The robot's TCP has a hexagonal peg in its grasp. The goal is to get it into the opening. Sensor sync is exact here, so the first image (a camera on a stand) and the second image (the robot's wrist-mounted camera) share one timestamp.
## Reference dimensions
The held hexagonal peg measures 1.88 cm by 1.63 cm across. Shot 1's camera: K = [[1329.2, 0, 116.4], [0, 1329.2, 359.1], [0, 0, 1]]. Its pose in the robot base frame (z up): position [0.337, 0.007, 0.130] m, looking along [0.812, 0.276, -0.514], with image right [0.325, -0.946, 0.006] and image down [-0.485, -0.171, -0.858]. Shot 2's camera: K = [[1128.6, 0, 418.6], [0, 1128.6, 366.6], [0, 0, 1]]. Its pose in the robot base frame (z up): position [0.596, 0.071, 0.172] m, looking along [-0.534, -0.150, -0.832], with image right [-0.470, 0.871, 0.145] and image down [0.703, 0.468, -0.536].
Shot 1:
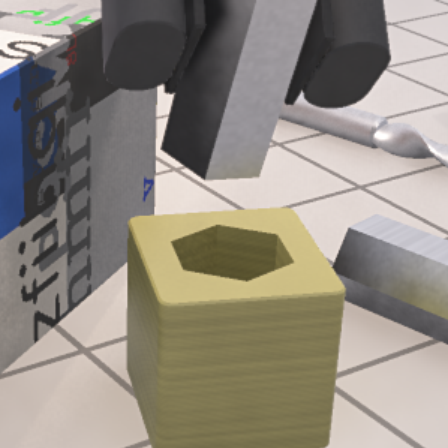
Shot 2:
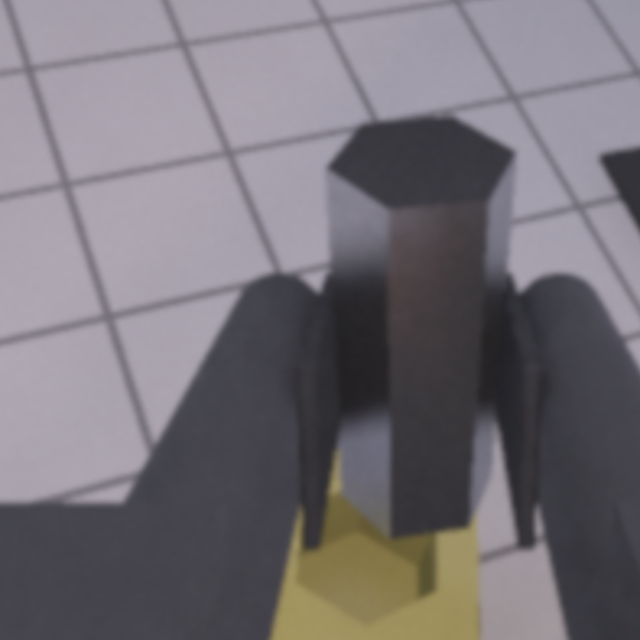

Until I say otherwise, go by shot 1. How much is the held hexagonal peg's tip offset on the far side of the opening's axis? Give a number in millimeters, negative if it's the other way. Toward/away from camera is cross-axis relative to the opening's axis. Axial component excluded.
-1
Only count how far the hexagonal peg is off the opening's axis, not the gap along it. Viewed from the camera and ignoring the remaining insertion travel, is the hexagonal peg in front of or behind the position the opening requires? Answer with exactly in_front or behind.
in_front
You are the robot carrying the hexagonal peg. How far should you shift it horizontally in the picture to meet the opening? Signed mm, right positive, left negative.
+4 mm
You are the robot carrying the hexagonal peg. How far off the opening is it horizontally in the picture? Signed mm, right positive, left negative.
-4 mm
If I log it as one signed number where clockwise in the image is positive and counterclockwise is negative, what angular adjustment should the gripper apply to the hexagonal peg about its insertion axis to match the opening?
-20°
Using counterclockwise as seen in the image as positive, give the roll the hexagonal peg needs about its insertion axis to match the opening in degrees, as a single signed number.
20
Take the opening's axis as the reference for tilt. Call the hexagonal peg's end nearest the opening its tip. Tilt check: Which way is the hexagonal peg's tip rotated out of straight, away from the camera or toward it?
The tip is rotated 14° away from the camera.
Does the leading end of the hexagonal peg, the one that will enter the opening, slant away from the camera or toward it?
away
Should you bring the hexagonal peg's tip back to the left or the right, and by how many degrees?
The right, 11°
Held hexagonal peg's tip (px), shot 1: (214, 146)
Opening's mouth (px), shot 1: (231, 251)
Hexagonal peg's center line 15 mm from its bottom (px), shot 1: (237, 68)
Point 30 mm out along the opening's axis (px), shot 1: (241, 80)
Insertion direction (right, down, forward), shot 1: [-0.01, 0.86, 0.51]
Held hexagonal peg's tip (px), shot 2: (417, 484)
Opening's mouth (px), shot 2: (368, 549)
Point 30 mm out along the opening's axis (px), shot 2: (396, 443)
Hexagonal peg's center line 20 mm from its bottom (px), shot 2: (419, 359)
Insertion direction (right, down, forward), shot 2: [-0.15, 0.54, 0.83]
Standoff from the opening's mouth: 19 mm
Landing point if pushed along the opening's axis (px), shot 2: (397, 547)
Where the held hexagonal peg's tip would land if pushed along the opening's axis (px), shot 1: (209, 254)
